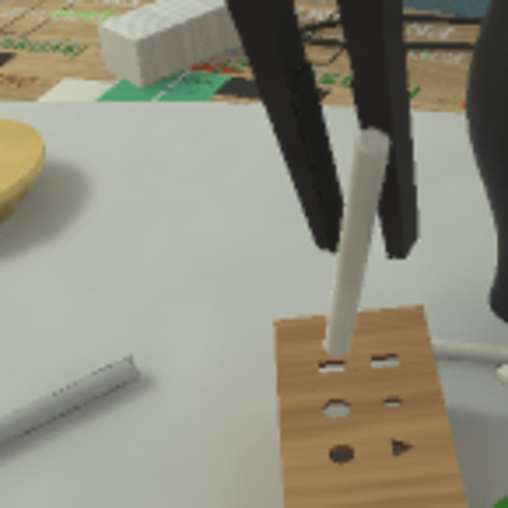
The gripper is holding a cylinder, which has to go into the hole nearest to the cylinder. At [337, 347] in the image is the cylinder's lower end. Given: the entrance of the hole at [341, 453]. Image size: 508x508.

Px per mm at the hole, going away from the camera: 3.1
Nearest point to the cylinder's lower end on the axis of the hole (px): [331, 354]

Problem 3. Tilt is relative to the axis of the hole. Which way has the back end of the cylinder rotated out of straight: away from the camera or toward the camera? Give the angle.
Toward the camera, 20.3°

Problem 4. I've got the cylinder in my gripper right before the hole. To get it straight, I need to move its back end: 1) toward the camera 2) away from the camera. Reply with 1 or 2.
2

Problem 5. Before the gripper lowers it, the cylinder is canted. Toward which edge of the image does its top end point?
Right

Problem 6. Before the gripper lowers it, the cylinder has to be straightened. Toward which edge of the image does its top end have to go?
Left

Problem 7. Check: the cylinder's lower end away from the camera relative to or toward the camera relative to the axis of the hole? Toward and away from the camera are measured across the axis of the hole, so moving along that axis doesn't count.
Away

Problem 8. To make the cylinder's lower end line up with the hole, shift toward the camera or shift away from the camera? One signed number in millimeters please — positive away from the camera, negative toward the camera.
-2.2

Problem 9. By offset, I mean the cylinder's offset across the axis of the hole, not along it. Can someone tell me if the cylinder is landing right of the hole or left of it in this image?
It's landing right of it.
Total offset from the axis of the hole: 2.6 mm
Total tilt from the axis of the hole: 21.4°
